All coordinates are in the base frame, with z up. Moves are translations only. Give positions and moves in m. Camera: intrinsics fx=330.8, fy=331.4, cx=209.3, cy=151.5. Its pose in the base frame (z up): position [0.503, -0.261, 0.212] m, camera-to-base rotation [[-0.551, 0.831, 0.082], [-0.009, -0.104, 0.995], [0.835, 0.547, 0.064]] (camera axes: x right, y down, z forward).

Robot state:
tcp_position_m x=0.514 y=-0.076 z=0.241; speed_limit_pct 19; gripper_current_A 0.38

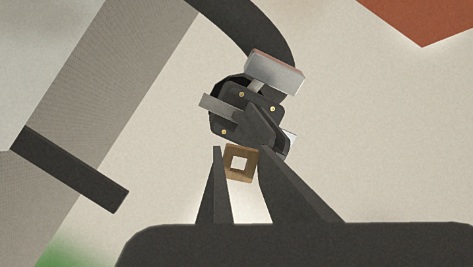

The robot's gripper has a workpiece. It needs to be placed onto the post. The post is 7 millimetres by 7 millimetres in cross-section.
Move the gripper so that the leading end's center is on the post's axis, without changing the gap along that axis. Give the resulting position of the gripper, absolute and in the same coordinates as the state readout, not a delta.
x=0.502 y=-0.075 z=0.263
